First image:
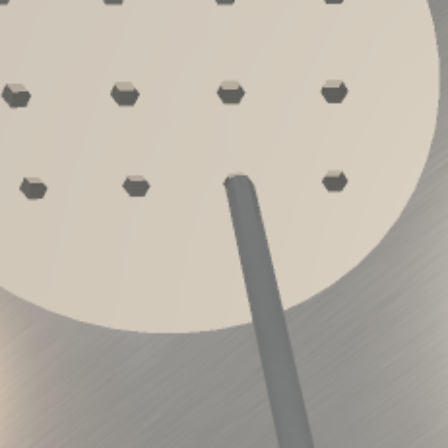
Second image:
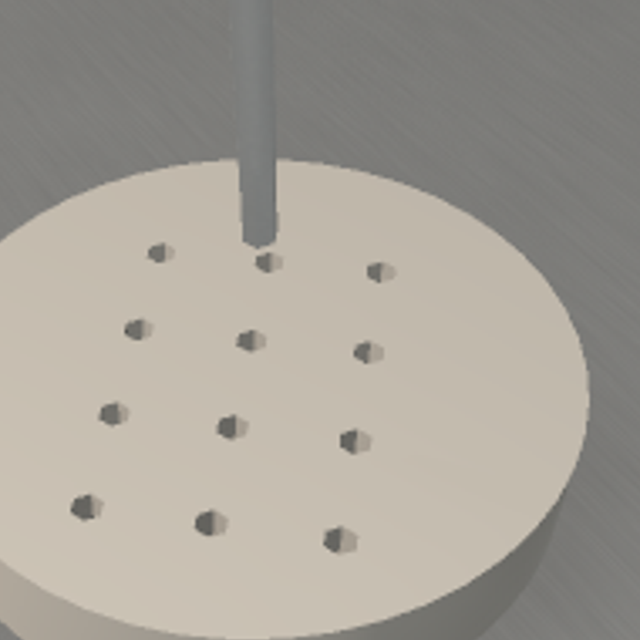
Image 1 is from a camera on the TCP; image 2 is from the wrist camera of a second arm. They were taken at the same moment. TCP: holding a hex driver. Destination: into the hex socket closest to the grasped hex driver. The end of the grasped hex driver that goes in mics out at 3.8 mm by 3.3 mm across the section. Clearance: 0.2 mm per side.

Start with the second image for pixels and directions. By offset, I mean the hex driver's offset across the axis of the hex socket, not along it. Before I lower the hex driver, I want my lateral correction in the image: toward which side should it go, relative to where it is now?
The left.
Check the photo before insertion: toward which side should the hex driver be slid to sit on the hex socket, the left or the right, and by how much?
The left, 2 mm
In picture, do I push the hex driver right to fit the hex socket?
No
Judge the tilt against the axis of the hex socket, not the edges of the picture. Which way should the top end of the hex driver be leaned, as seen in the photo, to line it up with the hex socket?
Right
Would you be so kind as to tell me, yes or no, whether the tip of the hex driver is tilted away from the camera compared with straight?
Yes
